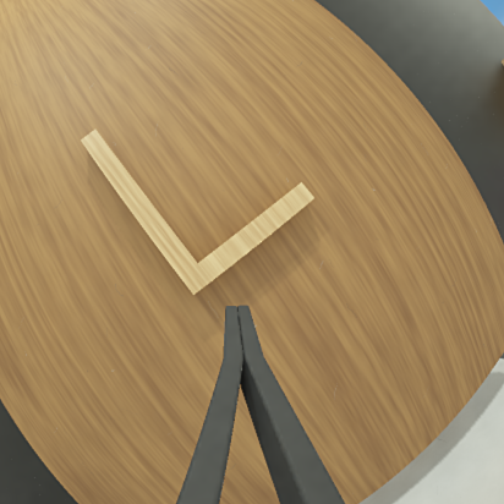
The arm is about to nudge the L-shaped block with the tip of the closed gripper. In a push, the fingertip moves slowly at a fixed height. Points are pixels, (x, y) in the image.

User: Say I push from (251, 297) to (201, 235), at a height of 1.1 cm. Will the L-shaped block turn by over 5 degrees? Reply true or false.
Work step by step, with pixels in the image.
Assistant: In the image, it goes mostly up.
The center of mass is at (184, 215).
The push's line passes through the center of mass.
Pushing up, through the center of mass, slides it with almost no turn.
Answer: false
